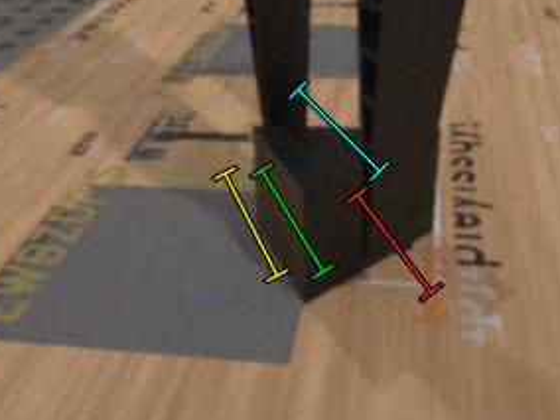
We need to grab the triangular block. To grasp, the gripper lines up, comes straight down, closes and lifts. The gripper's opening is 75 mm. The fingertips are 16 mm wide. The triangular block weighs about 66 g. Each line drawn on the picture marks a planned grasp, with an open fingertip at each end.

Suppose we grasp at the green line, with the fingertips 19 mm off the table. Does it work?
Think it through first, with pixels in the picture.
Open fingertips: [261, 170] and [323, 271]
Way in: clear.
The fingers overlap it by 24 mm from their tips.
Width at the pads: 54 mm
Once gripped, the pads press on it head-on.
Weight: about 66 g
Center of mass: [332, 200], 18 mm horizontally from the middle of where it's gripped
The pads can hold that.
Answer: Yes
